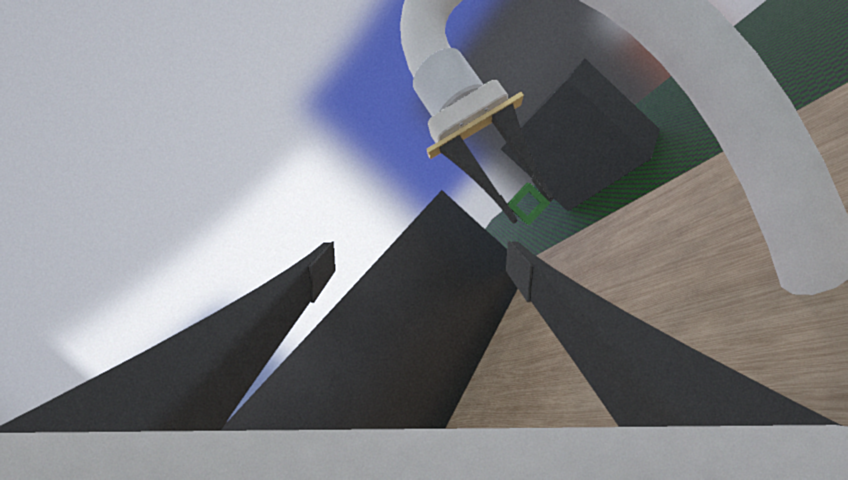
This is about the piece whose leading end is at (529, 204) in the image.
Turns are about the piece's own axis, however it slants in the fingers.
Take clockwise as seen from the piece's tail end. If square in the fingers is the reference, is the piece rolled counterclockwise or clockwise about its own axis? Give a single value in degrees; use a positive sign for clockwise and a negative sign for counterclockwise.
18
